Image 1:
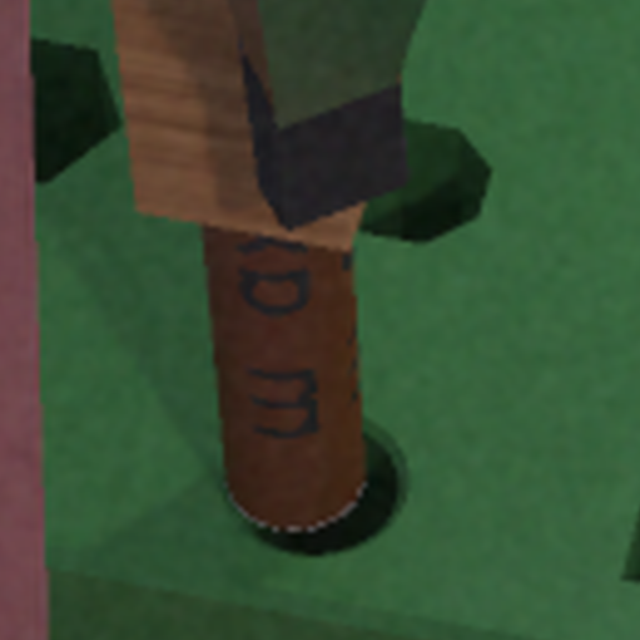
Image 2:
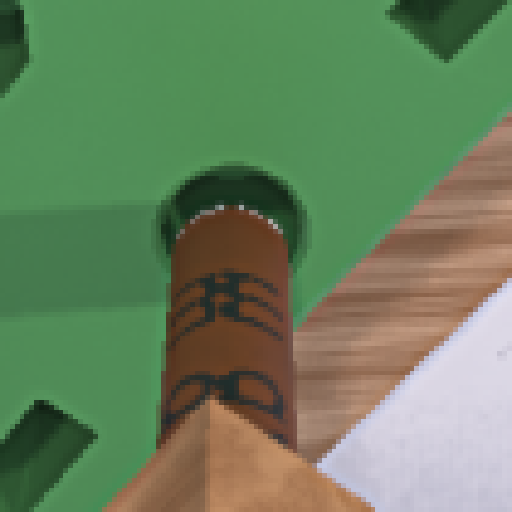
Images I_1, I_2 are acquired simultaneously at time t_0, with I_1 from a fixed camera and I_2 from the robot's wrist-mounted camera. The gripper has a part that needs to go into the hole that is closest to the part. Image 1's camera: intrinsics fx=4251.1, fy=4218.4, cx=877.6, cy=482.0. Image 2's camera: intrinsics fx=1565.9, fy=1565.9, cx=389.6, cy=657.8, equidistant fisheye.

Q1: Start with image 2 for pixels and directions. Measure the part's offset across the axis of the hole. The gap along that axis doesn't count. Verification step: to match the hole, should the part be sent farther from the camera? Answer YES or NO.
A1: NO
